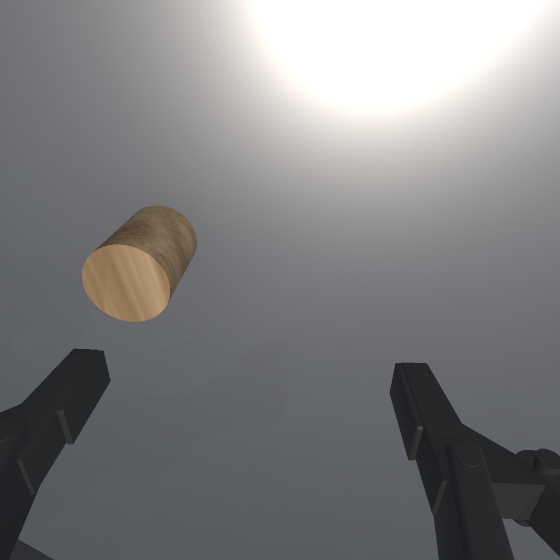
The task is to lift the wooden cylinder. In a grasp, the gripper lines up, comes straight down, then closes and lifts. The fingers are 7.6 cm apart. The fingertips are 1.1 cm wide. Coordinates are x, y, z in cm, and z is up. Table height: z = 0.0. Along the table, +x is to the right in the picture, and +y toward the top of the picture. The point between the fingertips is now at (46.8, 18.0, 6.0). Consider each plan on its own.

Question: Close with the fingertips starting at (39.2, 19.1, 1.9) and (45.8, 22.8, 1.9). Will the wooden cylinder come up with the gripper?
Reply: No.

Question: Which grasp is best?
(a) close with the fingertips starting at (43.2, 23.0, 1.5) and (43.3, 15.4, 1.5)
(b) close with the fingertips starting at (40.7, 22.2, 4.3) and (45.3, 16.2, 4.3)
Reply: (a)

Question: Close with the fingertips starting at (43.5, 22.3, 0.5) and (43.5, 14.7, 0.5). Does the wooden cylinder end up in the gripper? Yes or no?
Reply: Yes

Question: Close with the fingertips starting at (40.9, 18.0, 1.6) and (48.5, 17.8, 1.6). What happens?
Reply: A finger catches its edge, and pushes it aside.

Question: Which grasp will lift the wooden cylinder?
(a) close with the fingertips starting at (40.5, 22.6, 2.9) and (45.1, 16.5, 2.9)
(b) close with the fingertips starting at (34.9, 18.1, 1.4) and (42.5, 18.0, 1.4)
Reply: (a)

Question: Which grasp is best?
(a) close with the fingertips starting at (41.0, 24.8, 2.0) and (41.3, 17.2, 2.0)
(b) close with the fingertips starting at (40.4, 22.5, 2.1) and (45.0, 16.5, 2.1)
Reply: (b)
